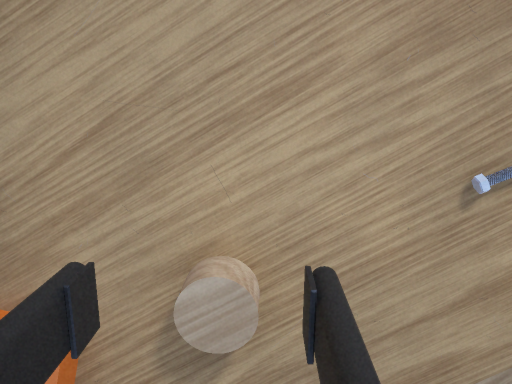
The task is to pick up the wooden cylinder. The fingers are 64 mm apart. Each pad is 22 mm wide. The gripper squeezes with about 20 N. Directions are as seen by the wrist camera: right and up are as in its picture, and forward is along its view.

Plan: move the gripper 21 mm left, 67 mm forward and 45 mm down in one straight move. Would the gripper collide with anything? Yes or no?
No

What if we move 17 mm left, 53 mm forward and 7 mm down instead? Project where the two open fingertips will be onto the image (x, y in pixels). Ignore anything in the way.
[107, 280] and [250, 282]

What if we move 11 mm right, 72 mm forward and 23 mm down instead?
[179, 303] and [308, 306]

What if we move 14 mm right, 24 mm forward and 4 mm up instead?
[161, 265] and [333, 269]

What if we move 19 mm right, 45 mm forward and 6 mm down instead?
[184, 280] and [334, 283]

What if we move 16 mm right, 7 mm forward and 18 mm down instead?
[153, 343] and [348, 347]

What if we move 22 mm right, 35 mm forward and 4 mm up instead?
[187, 261] and [347, 263]

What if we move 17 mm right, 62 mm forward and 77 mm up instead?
[187, 96] and [323, 97]
